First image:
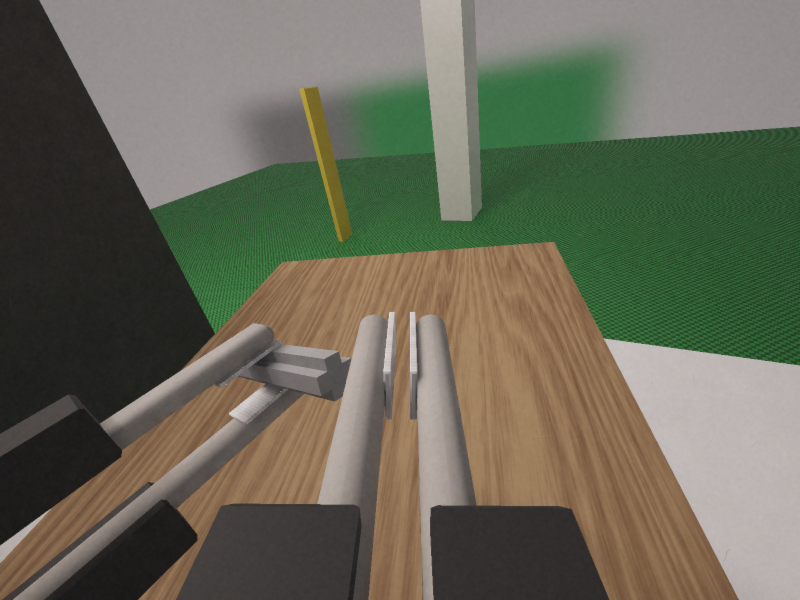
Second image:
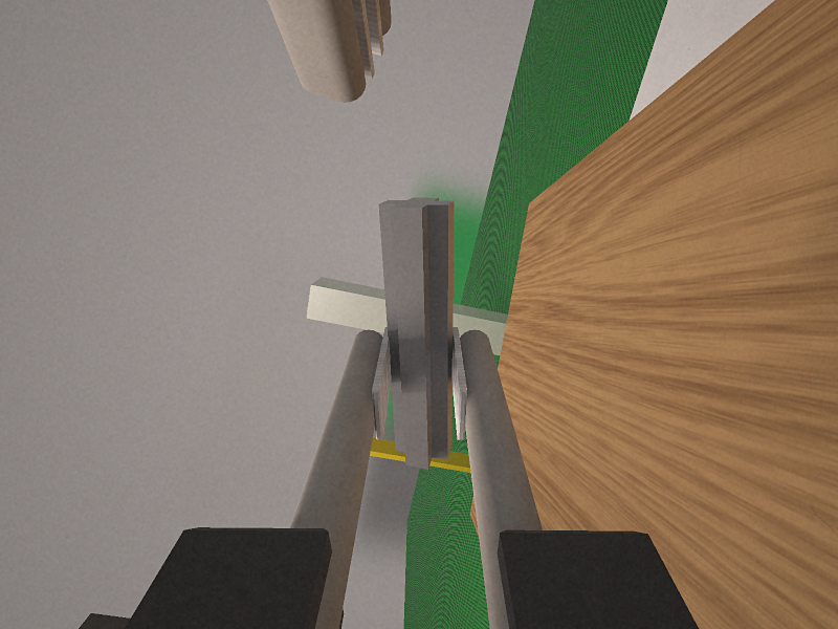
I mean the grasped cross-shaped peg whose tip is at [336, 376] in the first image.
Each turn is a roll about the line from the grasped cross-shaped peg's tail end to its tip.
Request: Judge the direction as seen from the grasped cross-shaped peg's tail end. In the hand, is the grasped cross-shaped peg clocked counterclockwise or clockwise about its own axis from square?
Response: Counterclockwise
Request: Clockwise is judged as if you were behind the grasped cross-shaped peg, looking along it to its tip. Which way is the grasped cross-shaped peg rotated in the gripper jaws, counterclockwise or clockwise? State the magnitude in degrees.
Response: Counterclockwise, 14°
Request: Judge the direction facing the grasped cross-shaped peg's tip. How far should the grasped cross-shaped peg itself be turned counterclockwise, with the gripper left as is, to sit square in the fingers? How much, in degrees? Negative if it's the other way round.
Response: 14
